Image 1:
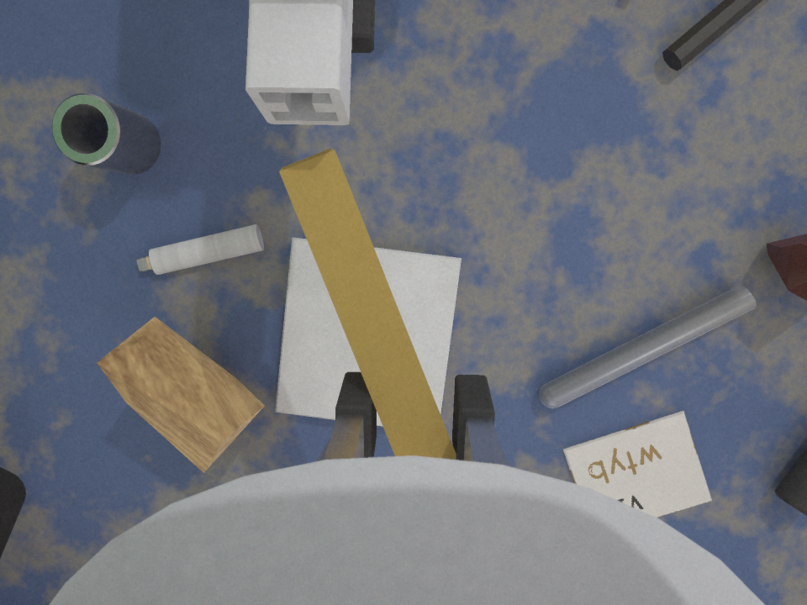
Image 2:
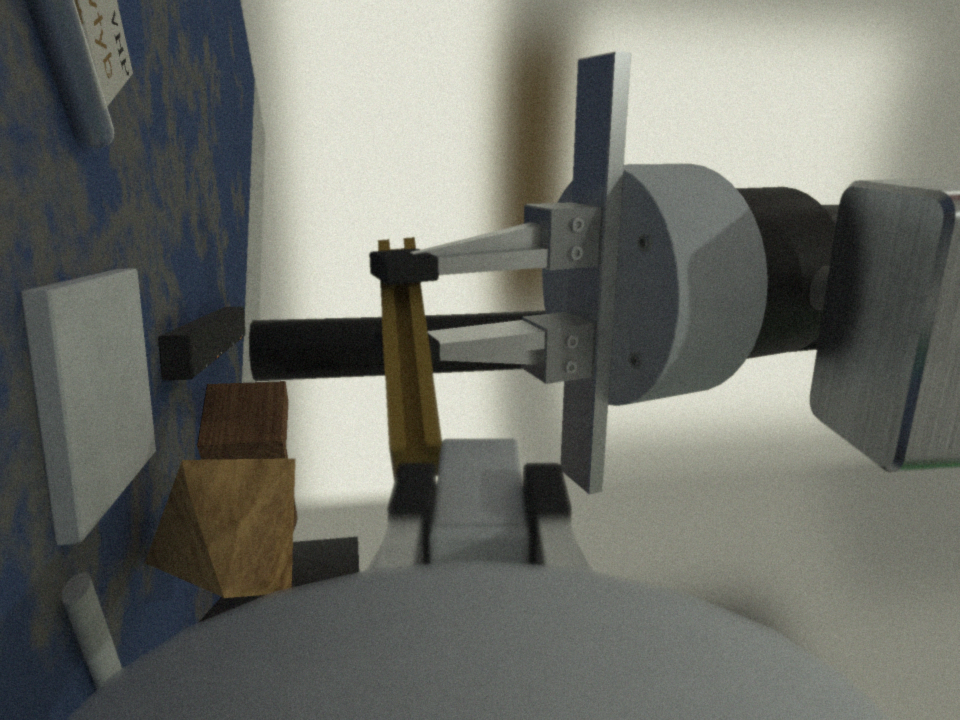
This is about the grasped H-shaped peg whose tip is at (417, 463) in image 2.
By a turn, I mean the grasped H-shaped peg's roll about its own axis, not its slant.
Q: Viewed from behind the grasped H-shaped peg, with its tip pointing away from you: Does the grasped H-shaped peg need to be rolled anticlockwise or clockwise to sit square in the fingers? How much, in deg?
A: 4° anticlockwise
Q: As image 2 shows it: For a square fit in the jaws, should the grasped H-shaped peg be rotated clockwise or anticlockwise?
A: Clockwise
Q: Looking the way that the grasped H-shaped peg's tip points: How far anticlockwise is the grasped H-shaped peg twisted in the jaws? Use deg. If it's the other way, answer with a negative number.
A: -4
